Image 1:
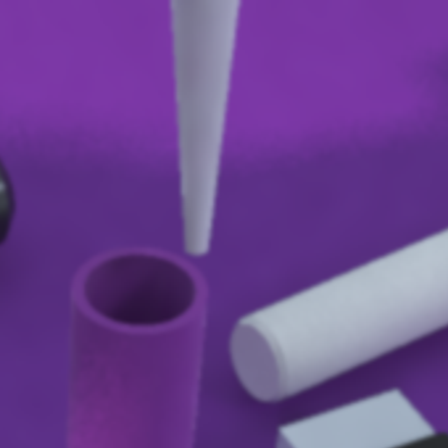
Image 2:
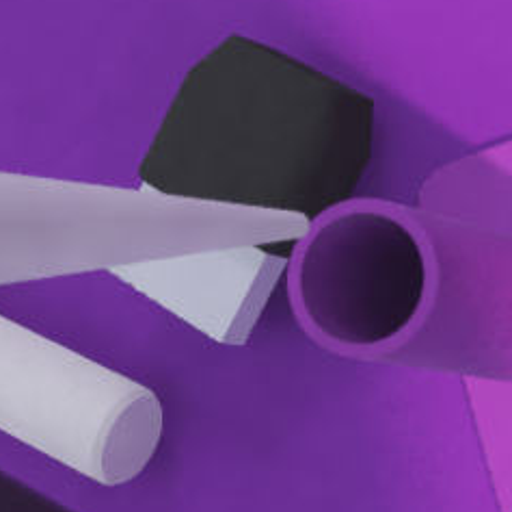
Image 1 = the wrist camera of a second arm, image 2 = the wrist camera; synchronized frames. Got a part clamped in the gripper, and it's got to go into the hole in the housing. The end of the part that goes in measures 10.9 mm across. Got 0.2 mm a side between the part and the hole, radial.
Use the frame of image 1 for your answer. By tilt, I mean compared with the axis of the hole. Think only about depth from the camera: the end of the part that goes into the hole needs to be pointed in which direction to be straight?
Away from the camera

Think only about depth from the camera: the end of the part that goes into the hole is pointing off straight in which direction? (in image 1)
Toward the camera

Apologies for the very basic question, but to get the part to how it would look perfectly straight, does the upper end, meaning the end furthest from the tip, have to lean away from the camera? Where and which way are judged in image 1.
No

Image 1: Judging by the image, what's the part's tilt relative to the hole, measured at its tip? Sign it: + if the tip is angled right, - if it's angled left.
3°

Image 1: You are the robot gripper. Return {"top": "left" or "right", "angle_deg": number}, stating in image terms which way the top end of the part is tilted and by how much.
{"top": "left", "angle_deg": 3}

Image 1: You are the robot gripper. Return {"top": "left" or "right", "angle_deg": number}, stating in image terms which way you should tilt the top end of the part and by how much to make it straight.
{"top": "right", "angle_deg": 3}

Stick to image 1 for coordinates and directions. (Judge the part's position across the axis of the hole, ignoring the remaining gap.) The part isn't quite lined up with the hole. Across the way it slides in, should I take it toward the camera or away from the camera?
toward

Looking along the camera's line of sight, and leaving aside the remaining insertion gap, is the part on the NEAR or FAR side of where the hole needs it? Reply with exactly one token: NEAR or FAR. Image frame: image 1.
FAR

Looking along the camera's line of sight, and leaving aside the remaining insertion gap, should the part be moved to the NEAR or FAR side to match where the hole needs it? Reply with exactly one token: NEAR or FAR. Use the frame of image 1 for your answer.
NEAR

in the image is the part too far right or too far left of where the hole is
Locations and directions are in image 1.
too far right

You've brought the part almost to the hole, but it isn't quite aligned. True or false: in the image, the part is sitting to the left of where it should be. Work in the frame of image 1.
False
